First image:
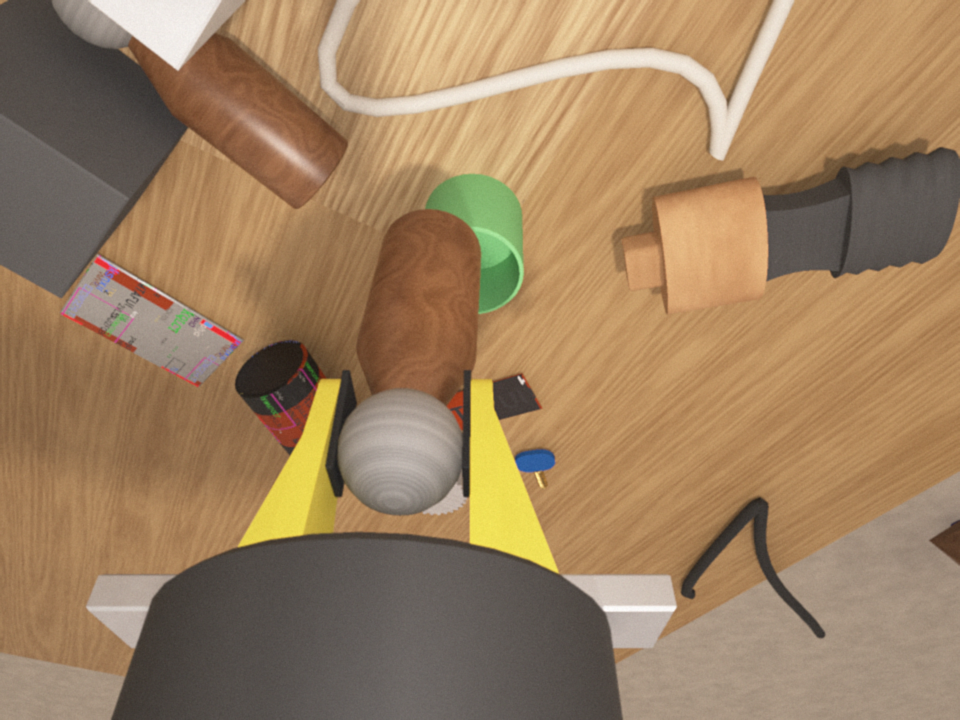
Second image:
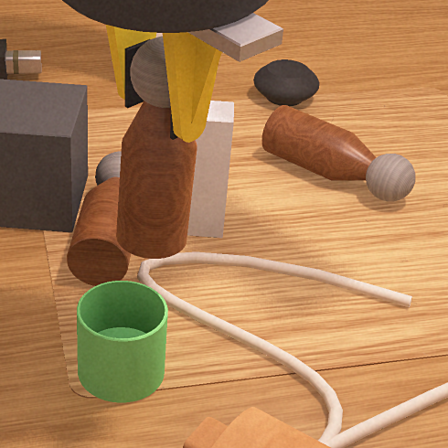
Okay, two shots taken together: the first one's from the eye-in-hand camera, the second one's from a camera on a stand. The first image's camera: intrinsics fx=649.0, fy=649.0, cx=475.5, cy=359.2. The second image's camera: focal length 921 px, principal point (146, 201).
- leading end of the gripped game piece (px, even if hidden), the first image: (431, 252)
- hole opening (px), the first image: (468, 273)
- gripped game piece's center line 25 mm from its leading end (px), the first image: (423, 306)
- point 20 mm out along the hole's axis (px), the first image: (465, 313)
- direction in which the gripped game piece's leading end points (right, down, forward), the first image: [0.03, -0.67, 0.74]
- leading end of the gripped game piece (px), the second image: (151, 238)
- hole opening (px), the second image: (122, 309)
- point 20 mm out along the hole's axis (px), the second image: (123, 268)
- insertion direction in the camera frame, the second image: [-0.03, 0.82, 0.57]
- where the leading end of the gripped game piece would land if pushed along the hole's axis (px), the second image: (149, 275)
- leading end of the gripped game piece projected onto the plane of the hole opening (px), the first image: (437, 215)
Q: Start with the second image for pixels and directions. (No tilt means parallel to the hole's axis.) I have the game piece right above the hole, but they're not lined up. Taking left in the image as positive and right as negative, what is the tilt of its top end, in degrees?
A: -2.1°
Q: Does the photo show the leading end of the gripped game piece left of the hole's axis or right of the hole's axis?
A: right
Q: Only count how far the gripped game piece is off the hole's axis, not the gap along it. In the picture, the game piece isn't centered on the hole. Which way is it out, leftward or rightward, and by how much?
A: Rightward, 10.5 mm
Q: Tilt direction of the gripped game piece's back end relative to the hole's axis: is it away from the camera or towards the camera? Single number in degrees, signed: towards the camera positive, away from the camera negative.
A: -1.2
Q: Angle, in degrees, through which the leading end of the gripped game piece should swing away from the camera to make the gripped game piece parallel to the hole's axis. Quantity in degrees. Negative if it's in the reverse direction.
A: 1.2
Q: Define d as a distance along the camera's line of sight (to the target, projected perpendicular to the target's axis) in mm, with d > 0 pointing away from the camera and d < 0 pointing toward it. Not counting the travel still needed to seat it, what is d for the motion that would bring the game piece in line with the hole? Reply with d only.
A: -20.8
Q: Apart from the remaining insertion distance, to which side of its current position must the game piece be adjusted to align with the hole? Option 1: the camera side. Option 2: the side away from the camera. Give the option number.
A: 1
